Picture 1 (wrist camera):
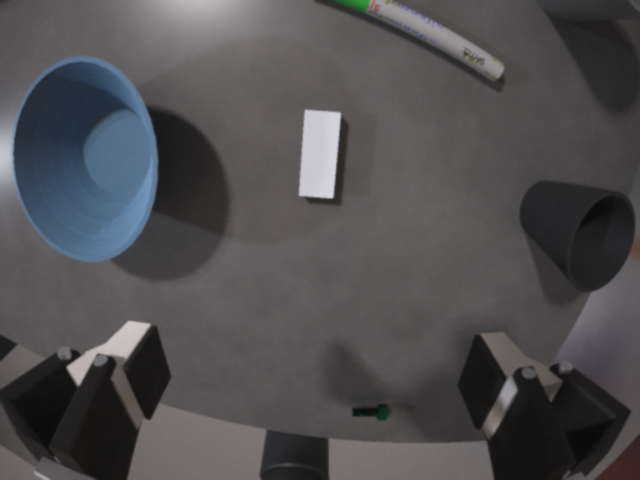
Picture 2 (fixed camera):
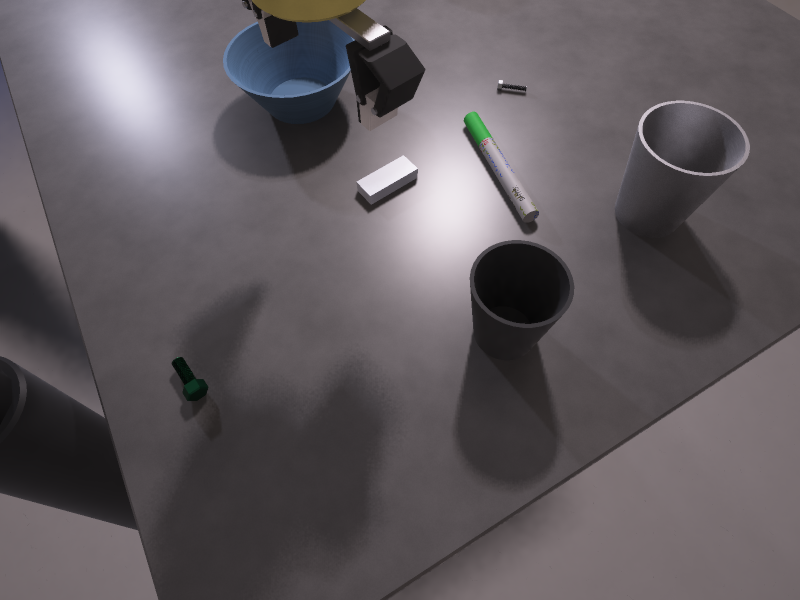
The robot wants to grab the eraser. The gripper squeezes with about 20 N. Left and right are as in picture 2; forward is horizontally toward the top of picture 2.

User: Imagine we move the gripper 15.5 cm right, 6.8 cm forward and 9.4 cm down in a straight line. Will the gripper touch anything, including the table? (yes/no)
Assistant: no
